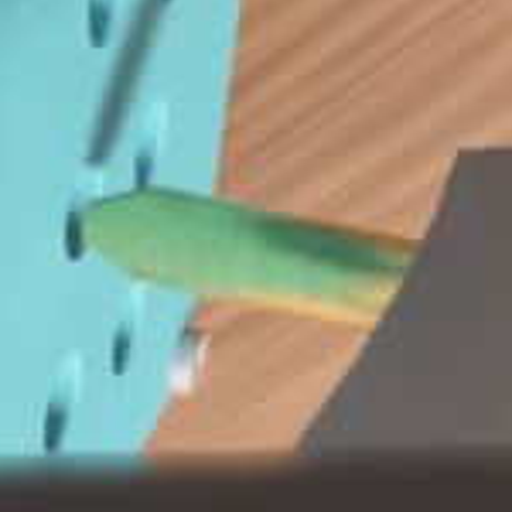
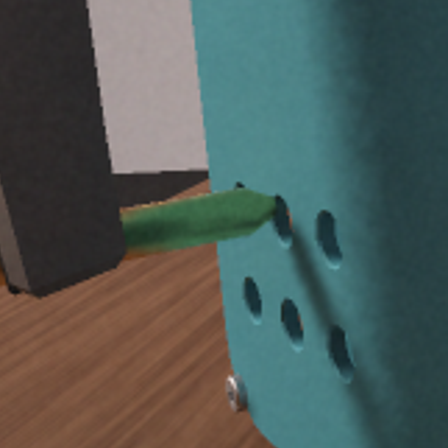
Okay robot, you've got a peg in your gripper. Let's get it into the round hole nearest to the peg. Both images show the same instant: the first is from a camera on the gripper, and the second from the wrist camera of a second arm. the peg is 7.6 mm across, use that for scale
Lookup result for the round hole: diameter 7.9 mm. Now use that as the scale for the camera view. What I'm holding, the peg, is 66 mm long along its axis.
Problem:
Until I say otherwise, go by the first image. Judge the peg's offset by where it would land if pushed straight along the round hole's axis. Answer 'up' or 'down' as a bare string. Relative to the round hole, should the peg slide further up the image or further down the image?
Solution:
up
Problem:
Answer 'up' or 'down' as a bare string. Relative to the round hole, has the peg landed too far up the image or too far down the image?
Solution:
down
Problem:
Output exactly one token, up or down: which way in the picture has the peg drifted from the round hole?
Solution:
down
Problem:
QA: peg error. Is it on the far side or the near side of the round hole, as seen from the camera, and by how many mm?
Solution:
Near side, 2 mm
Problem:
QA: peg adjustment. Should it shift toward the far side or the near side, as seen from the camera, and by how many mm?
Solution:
Far side, 2 mm
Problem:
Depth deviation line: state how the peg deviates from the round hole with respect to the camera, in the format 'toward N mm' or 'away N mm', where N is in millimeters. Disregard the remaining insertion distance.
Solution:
toward 2 mm
